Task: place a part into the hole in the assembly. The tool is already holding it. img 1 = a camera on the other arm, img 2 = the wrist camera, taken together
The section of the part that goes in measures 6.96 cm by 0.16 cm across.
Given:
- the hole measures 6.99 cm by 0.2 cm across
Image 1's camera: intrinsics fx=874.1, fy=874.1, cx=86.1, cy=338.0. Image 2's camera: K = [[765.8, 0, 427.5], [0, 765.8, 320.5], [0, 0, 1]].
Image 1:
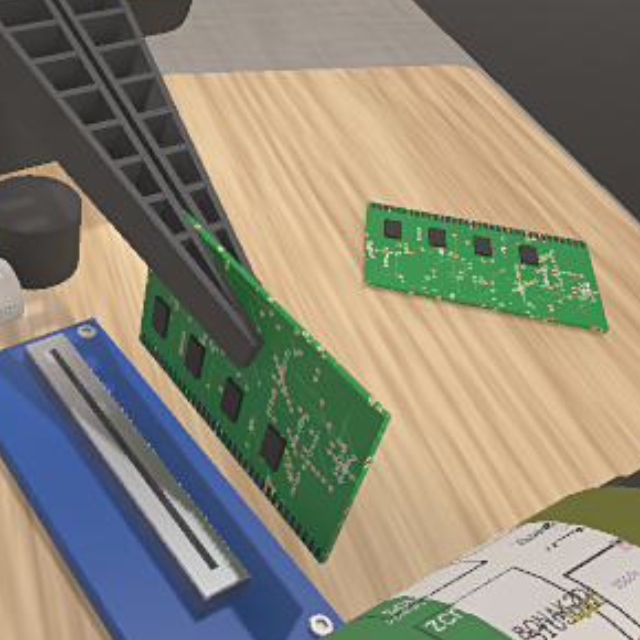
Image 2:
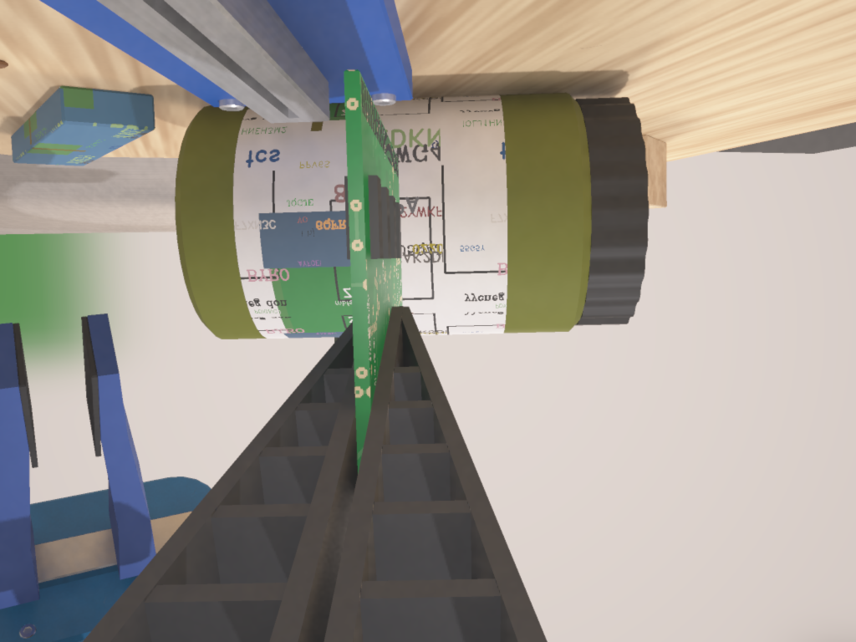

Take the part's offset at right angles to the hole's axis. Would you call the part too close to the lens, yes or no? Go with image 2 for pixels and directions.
No
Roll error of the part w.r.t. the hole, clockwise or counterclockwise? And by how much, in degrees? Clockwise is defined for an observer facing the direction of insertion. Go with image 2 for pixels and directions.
clockwise, 1.4 deg
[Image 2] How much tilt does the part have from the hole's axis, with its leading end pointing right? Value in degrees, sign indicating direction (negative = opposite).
0.0
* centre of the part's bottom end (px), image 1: (222, 439)
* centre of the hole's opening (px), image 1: (124, 447)
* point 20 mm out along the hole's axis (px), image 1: (132, 386)
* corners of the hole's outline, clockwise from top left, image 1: (50, 353), (57, 350), (216, 562), (208, 566)
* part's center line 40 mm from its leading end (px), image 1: (256, 303)
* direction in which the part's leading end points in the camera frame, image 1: [-0.05, 0.72, 0.69]
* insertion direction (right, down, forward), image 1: [-0.05, 0.72, 0.69]
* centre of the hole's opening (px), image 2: (236, 70)
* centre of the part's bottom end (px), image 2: (379, 127)
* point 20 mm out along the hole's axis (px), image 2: (243, 223)
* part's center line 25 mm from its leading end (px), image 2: (384, 298)
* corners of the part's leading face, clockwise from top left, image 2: (345, 72), (360, 72), (397, 157), (389, 157)
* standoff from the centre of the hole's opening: 0.6 cm
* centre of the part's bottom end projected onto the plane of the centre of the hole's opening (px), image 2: (378, 85)
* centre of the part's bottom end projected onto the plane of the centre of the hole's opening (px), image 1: (218, 456)
